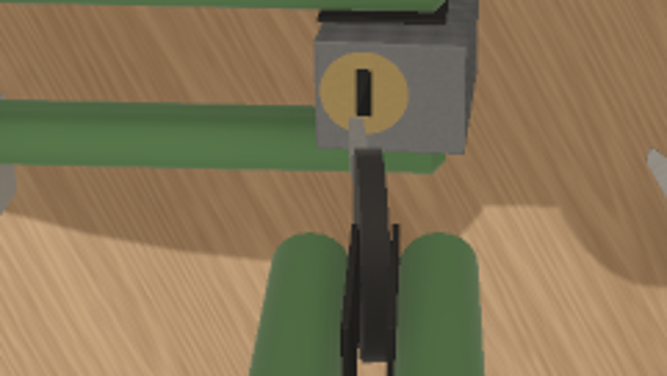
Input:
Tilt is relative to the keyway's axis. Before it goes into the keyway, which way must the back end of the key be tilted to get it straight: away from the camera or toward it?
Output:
The back end must be tilted 7° away from the camera.
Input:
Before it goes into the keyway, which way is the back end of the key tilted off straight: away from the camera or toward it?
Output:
The back end is tilted 7° toward the camera.
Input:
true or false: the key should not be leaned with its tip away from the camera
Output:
true
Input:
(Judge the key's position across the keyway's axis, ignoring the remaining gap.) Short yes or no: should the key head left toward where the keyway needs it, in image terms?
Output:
Yes
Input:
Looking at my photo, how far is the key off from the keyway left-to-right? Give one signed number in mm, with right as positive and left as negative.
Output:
+1 mm
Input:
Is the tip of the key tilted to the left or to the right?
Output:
The tip is tilted to the left.
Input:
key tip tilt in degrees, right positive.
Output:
-9
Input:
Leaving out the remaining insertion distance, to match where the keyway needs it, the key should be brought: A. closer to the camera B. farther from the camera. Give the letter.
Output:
B
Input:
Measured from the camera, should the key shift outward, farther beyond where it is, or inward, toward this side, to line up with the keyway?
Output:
Outward
